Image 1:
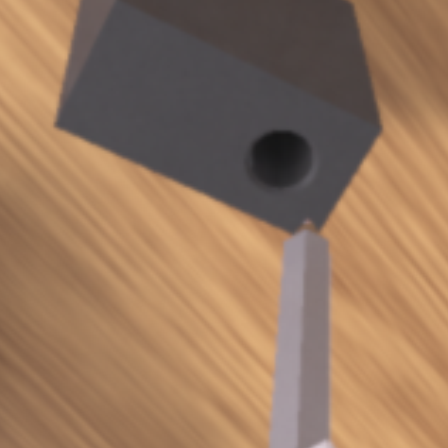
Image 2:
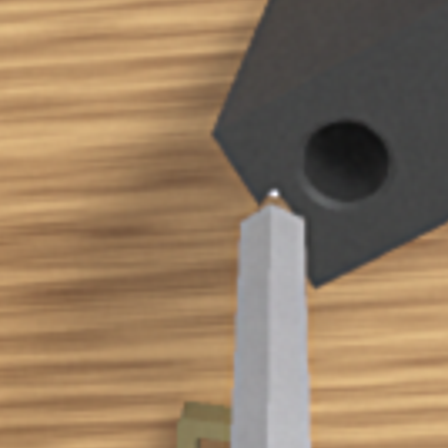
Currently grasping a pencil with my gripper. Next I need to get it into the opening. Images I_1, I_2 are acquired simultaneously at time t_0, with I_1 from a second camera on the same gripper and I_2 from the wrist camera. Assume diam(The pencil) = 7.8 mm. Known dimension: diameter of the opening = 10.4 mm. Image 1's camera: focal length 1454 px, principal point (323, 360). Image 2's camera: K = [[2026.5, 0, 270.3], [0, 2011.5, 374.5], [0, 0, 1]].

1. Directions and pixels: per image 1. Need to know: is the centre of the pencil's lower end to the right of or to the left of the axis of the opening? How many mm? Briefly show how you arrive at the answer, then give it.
Leading end at (308, 222), opening at (281, 161)
Gap along the axis ≈ 9.3 mm
Pushed straight in, it lands at (304, 195)
Its miss has a component of 19.4 px to the right
Scale that way ≈ 6.15 px/mm
Offset = 19.4 / 6.15 = 3.2 mm
=> 3.2 mm right
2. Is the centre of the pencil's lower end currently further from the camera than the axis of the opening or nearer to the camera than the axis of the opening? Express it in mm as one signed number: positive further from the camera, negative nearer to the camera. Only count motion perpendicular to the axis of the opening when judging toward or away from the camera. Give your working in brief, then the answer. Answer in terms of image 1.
Image 1: leading end at (308, 222), opening at (281, 161)
Image 2: leading end at (273, 194), opening at (345, 164)
Let g be the gap along the axis, d the offset away from image 1's camera, and s the offset to the right in image 1
s ≈ 3.2 mm
In image 1 it looks 9.9 mm out along the axis: 0.44 g + 0.9 d - 0.01 s = 9.9
In image 2 it looks 5.3 mm out along the axis: 0.39 g - 0.18 d + 0.9 s = 5.3
Solving: g = 9.2 mm, d = 6.5 mm
=> 6.5
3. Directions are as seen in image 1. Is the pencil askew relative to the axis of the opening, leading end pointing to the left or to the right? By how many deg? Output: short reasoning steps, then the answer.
Leading end at (308, 222)
50 mm back along its center line: (302, 371)
If it were straight, that would be at (330, 405)
The difference has a component of 23.7 px to the left
At about 7.75 px/mm, that's 23.7 / 7.75 = 3.1 mm
Its rear end leans asin(3.1 / 50) = 4° that way, so its leading end points to the right
=> 4° right
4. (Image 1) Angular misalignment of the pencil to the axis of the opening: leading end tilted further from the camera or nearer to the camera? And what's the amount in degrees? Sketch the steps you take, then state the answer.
If it were straight, the pencil would be seen about 29° from end-on
It's seen about 22° from end-on
Its rear end leans 29 - 22 = 7° nearer to the camera, so its leading end points further from the camera
=> 7° further
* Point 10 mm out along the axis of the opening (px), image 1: (284, 189)
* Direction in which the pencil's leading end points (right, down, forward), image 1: [0.00, -0.47, 0.88]
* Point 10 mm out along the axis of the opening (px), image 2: (336, 198)
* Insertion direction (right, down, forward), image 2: [0.13, -0.47, 0.87]
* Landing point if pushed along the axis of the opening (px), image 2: (283, 163)
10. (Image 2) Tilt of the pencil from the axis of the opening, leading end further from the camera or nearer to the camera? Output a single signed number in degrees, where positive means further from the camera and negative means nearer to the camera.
2
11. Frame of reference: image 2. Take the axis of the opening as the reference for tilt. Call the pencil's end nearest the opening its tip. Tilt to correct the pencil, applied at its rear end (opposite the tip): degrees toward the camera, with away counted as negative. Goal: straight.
-2°
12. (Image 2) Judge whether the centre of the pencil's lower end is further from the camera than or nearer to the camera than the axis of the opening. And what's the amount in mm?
2.1 mm further
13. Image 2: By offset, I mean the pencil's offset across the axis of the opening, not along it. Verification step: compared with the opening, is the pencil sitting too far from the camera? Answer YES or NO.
YES
